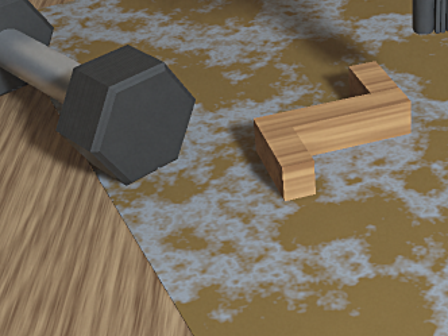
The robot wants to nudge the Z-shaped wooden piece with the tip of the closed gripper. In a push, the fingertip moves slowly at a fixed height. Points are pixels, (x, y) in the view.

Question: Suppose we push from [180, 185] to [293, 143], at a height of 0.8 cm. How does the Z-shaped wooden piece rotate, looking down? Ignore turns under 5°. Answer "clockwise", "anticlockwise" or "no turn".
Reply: no turn

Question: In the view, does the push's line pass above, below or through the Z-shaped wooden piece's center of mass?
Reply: Through it

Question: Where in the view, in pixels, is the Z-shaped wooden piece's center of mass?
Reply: [333, 126]

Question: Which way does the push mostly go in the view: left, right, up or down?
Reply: right
